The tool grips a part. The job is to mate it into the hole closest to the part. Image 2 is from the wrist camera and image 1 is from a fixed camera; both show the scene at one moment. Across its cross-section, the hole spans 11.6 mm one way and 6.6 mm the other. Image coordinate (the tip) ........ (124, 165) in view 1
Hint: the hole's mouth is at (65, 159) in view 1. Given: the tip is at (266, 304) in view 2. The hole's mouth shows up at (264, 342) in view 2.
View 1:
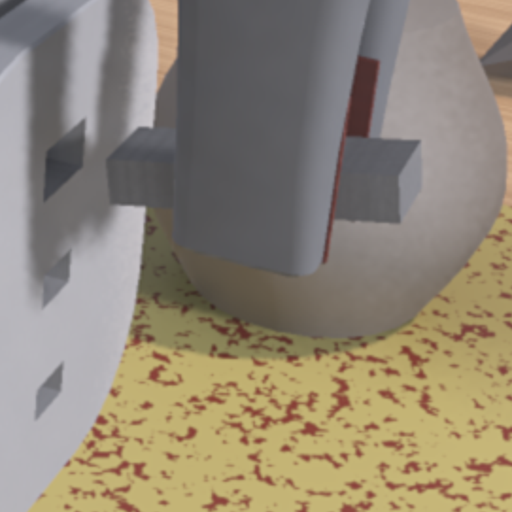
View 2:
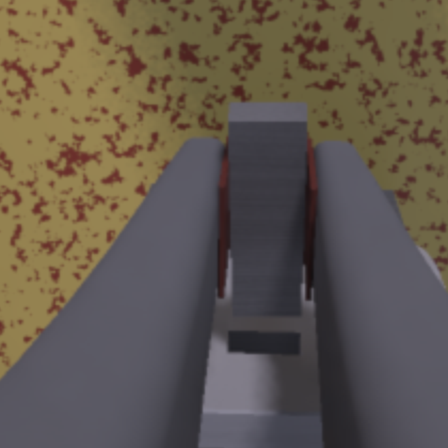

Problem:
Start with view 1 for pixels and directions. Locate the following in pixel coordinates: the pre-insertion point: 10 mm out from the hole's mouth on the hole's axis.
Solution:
(144, 178)
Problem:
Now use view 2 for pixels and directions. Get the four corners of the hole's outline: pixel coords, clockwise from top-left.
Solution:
(228, 330), (300, 332), (301, 355), (226, 353)
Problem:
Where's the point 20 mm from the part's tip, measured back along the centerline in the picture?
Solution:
(267, 195)
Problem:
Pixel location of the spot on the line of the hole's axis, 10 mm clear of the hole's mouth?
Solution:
(265, 286)
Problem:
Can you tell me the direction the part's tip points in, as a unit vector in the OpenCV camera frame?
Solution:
[0.00, 0.85, 0.53]
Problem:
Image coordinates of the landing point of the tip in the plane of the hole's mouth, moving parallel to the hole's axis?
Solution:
(265, 346)
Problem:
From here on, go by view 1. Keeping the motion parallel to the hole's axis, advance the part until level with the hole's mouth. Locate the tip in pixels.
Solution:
(64, 150)
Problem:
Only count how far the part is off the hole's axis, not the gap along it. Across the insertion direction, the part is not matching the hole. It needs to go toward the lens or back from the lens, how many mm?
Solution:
Back from the lens, 0.8 mm.
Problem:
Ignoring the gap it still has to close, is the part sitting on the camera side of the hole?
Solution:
Yes
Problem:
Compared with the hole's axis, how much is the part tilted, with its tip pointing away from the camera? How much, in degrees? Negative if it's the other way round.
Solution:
4
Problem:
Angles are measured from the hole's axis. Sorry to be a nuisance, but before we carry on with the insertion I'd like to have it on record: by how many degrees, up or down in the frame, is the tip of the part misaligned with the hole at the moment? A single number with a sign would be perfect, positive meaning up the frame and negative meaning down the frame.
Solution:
-10°
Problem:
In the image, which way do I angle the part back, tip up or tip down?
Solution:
Tip up
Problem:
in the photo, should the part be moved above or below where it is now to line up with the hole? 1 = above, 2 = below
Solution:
2
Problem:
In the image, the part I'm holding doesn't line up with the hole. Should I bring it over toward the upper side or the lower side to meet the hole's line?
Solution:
lower
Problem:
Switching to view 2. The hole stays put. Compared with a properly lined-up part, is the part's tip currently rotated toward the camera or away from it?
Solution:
The tip is rotated 10° away from the camera.
